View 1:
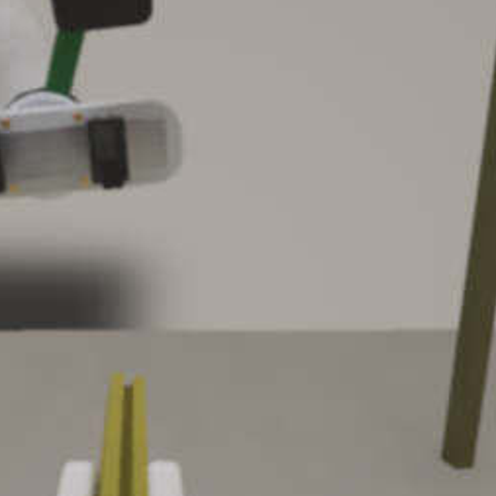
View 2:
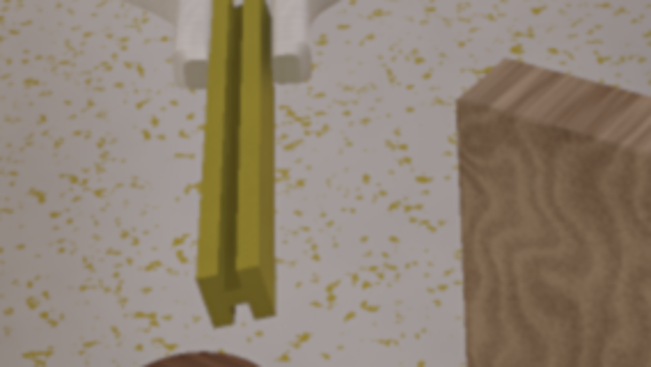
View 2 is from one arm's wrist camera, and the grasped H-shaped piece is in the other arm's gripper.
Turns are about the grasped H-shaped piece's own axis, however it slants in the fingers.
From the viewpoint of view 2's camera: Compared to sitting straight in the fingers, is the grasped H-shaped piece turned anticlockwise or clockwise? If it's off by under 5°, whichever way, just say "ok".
Anticlockwise
